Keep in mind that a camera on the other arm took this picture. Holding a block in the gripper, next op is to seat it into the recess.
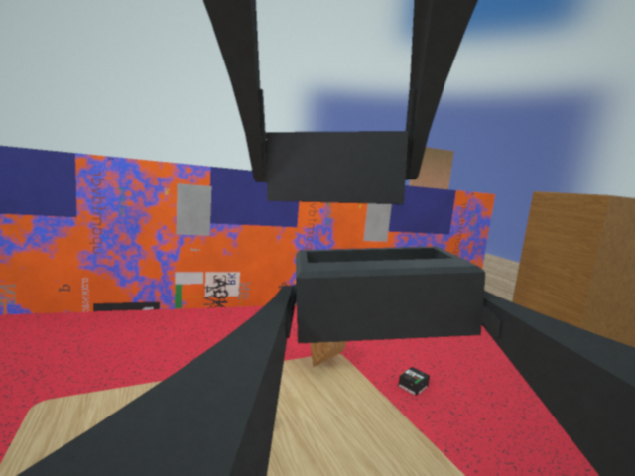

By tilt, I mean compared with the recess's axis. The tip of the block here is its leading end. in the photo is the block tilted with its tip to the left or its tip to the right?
left

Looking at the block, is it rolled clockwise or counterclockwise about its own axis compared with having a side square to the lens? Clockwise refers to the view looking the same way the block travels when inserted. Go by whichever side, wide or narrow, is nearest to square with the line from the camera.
clockwise

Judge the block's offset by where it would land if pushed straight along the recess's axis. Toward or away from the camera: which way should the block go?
Toward the camera

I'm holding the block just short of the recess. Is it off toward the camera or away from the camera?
It's off away from the camera.

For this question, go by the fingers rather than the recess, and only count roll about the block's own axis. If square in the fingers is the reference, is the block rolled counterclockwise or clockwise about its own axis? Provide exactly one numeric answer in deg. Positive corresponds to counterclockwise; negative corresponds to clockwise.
-13

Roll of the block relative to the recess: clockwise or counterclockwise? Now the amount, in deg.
13° clockwise
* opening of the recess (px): [375, 254]
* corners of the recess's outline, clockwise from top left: [306, 251], [433, 247], [454, 258], [307, 262]
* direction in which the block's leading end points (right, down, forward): [-0.01, 0.98, 0.18]
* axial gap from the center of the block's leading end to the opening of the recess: 16.9 mm
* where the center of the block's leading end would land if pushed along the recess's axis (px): [336, 250]
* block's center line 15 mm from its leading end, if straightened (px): [335, 155]
